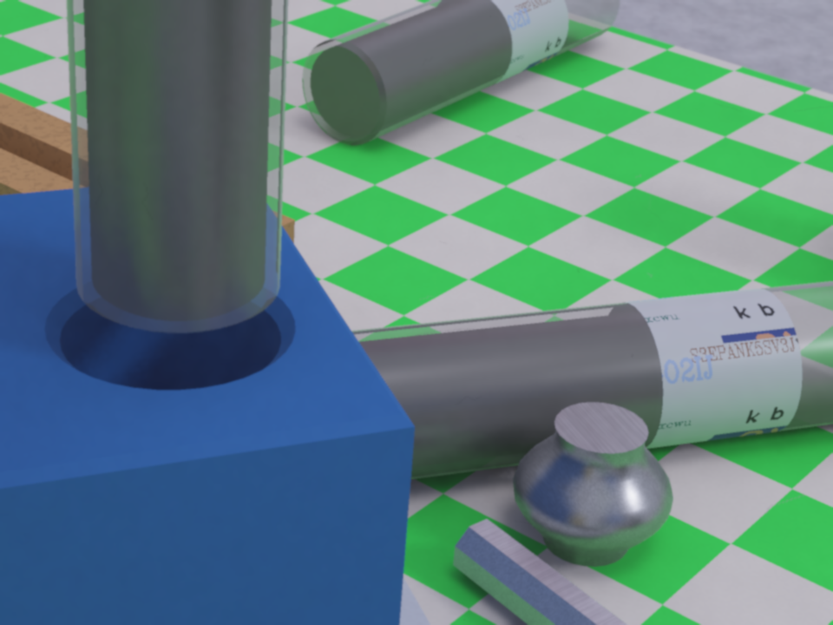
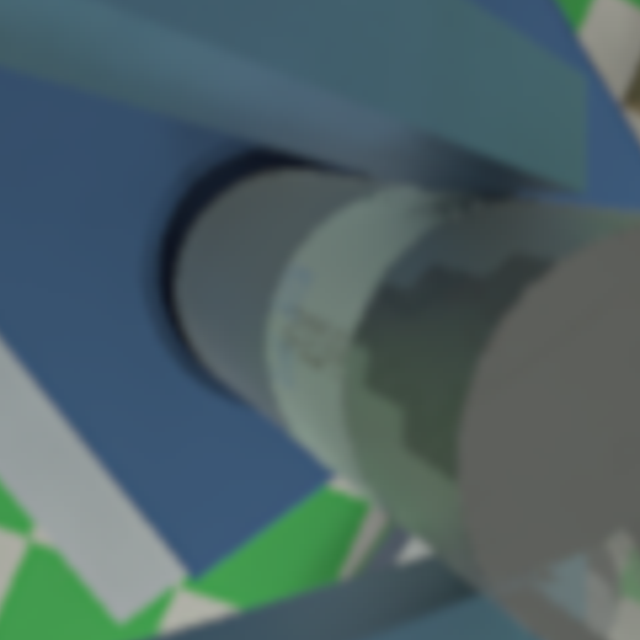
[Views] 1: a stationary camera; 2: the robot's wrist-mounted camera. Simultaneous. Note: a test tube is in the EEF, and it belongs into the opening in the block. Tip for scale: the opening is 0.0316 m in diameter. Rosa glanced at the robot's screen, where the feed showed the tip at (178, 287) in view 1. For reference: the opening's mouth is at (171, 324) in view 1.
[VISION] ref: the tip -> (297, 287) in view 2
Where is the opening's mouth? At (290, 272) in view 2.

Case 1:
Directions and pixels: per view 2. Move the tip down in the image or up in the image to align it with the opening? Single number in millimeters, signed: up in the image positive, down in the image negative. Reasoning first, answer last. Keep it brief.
Tip at (297, 287), opening at (290, 272)
Gap along the axis ≈ 6.6 mm
Pushed straight in, it lands at (286, 283)
Its miss has a component of 10.8 px down in the image
Scale that way ≈ 7.97 px/mm
Offset = 10.8 / 7.97 = 1.4 mm
So: +1.4
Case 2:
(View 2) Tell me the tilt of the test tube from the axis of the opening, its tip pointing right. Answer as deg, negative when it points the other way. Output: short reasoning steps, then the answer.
Tip at (297, 287)
50 mm back along its center line: (402, 332)
If it were straight, that would be at (405, 331)
The difference has a component of 2.9 px left
At about 10.3 px/mm, that's 2.9 / 10.3 = 0.3 mm
Its tail end leans asin(0.3 / 50) = 0° that way
So: 0
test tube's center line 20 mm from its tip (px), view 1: (178, 158)
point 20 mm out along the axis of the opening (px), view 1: (170, 198)
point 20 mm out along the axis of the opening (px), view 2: (326, 285)
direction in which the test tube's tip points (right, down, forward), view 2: [-0.44, -0.13, 0.89]
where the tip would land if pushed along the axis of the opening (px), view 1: (179, 328)
